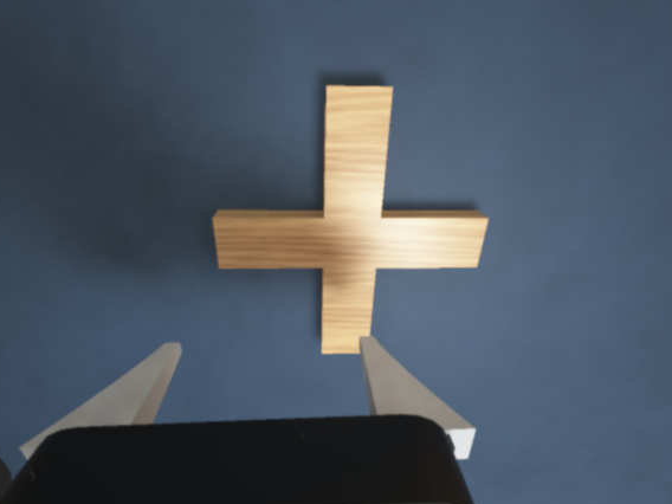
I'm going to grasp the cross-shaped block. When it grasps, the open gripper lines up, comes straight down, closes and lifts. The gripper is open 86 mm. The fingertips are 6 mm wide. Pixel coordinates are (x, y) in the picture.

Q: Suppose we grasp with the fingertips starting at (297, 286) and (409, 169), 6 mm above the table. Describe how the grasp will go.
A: It's held firmly, and lifts cleanly.
